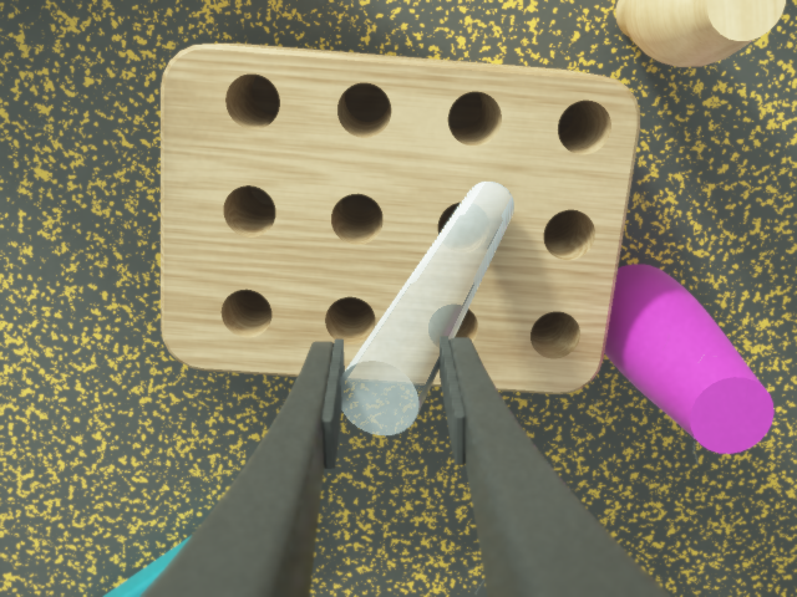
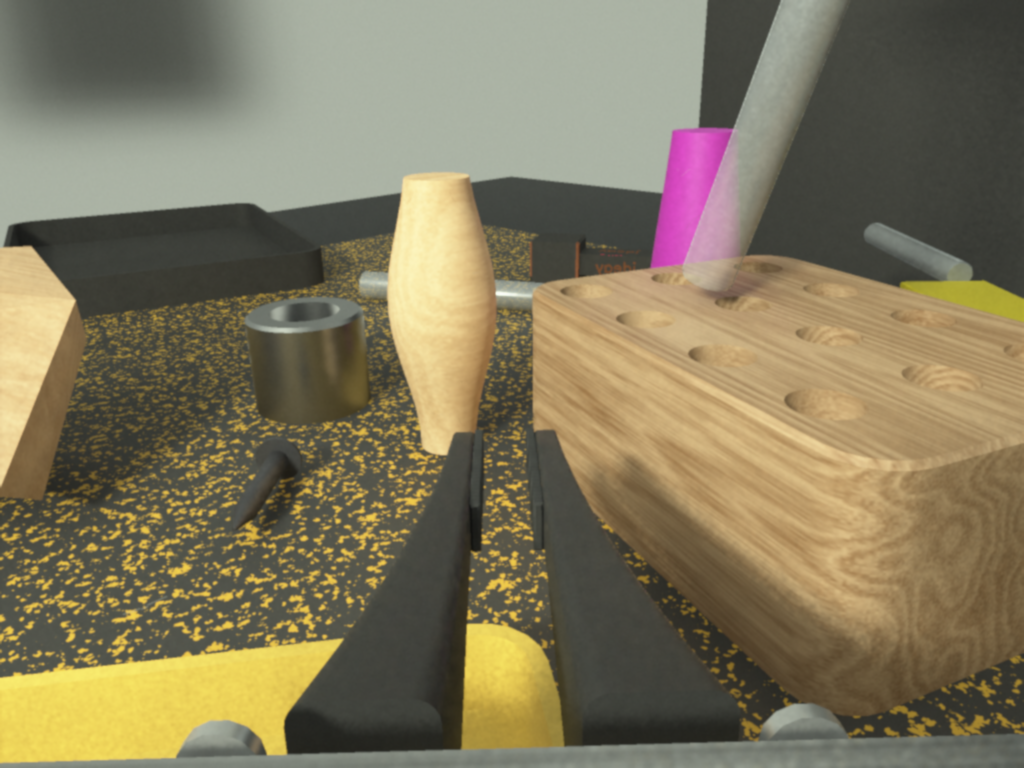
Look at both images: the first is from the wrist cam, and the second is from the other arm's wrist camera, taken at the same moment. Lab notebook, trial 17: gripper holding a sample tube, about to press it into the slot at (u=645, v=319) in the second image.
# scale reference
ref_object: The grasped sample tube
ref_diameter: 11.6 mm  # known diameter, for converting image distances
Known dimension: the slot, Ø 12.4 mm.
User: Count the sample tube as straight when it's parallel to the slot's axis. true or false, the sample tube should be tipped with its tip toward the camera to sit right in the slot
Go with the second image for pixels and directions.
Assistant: true
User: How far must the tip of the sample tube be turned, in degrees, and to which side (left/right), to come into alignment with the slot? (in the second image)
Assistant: 15 degrees, right
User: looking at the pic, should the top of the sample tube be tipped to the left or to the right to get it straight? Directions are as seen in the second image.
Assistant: left
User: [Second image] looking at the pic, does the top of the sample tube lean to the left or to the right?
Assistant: right
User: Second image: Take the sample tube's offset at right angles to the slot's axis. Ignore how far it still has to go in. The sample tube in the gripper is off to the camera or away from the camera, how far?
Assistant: Away from the camera, 14.9 mm.
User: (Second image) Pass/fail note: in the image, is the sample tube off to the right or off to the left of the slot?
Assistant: Off to the right
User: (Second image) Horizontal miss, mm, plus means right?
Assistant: 12.1 mm
